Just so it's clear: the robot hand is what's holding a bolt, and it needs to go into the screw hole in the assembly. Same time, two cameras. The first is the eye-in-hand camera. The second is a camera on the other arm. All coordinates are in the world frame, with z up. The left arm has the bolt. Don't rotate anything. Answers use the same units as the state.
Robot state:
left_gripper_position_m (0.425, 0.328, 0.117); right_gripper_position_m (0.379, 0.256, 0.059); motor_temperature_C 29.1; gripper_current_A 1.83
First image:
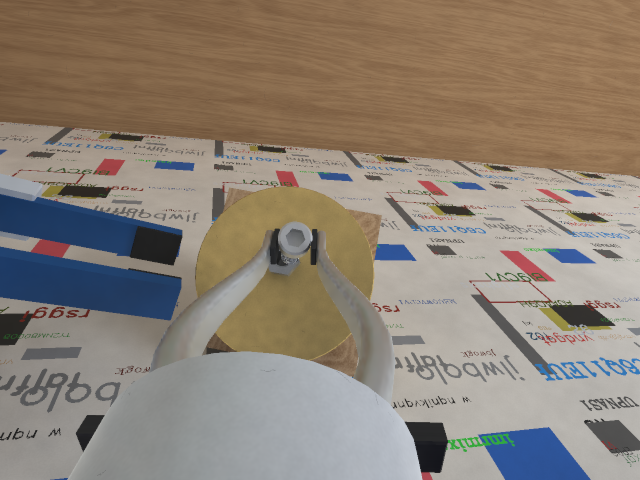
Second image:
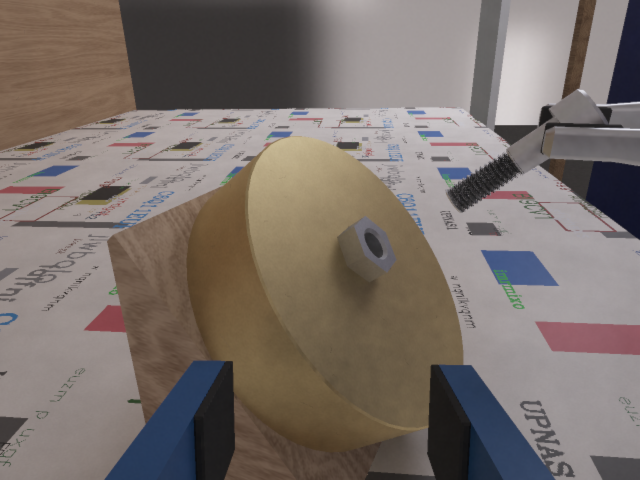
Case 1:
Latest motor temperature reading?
29.1 C
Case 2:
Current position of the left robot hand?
(0.425, 0.328, 0.117)
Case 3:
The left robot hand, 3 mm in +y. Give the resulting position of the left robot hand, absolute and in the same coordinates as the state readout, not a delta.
(0.425, 0.331, 0.117)
